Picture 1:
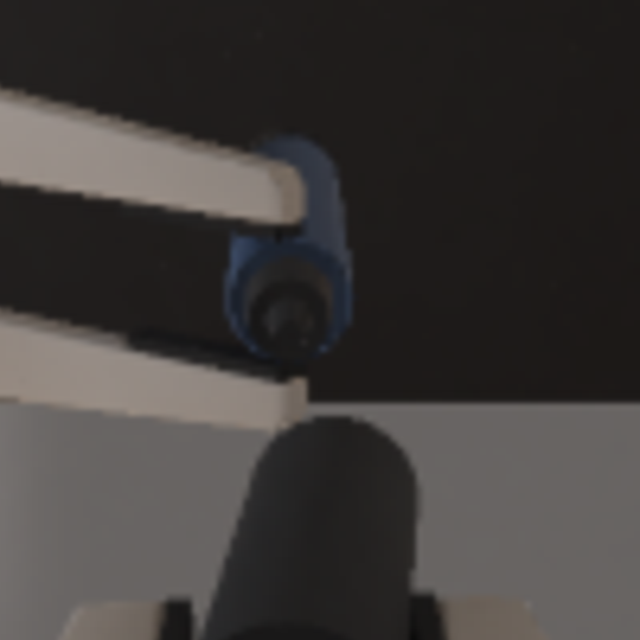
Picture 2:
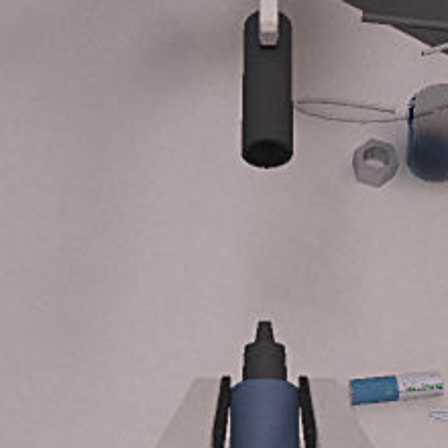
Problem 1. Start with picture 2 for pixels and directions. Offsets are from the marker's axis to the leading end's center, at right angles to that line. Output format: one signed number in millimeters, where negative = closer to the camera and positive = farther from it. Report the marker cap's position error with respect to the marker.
4.4
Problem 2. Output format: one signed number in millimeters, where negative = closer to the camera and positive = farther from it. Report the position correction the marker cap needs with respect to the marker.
-4.4
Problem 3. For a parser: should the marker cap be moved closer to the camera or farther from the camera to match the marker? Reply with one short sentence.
It should be moved closer to the camera.
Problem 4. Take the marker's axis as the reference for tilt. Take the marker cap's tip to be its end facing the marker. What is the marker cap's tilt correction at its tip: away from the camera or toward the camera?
The tip needs 4.9° toward the camera.
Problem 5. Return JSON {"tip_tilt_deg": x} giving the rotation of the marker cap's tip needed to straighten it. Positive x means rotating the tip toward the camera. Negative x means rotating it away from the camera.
{"tip_tilt_deg": 4.9}
